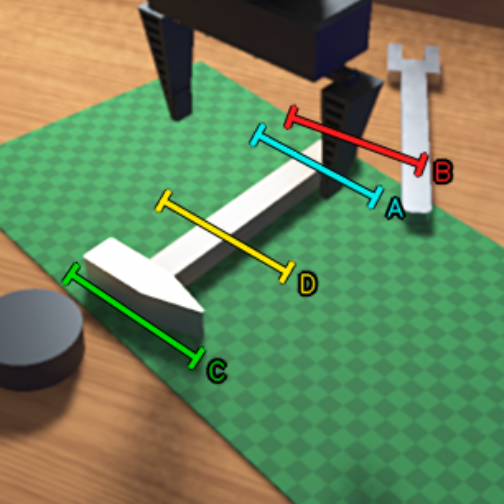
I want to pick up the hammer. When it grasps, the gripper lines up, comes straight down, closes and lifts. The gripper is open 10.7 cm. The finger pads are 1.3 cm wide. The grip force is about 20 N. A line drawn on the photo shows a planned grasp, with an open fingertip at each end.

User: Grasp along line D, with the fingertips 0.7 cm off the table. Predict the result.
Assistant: It's held firmly, and lifts cleanly.
